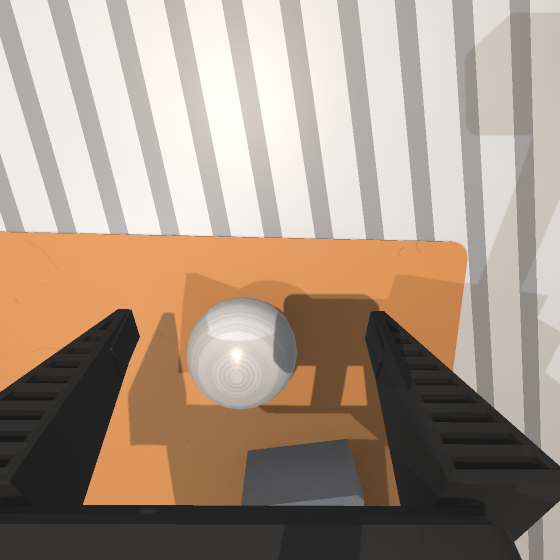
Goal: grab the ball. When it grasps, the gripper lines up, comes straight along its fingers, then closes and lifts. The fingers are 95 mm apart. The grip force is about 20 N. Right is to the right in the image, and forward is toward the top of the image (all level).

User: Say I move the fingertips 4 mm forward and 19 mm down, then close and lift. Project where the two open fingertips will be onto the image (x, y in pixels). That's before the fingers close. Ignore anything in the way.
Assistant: [150, 301] and [357, 303]

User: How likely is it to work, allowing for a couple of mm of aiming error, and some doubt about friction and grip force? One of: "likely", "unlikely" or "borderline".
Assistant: borderline
